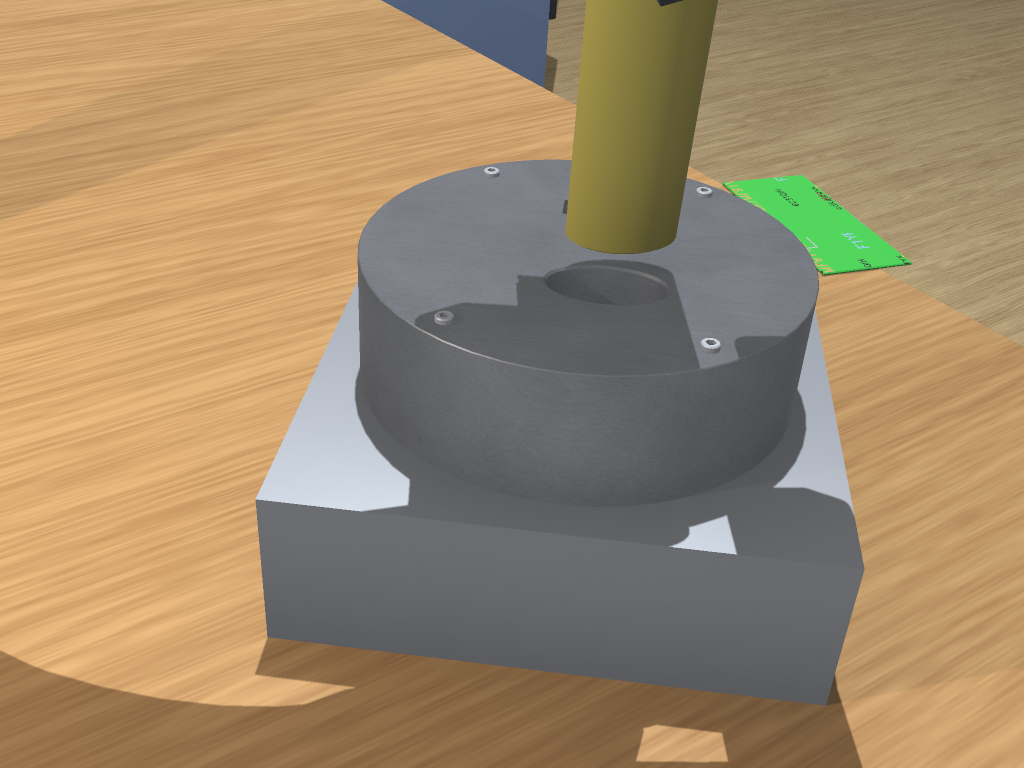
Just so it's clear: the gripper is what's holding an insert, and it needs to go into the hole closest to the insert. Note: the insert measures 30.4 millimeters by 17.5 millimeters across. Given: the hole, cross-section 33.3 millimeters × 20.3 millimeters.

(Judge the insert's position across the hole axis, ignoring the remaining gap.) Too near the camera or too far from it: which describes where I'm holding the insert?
Too far from it.

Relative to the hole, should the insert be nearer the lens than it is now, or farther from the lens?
Nearer

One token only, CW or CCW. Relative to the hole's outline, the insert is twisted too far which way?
CCW

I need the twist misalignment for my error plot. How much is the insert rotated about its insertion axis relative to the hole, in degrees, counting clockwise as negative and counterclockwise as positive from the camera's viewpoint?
8°

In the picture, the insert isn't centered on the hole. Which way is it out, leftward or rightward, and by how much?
Rightward, 2.2 mm

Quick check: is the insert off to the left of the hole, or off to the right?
It's off to the right.

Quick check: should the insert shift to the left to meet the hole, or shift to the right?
It should shift to the left.

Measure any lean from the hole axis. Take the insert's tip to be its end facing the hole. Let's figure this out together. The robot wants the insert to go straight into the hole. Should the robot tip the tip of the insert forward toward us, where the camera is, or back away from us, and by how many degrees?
Forward toward us, 13 degrees.

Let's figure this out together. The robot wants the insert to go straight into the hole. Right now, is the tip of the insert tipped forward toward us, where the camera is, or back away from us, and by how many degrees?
Back away from us, 13 degrees.
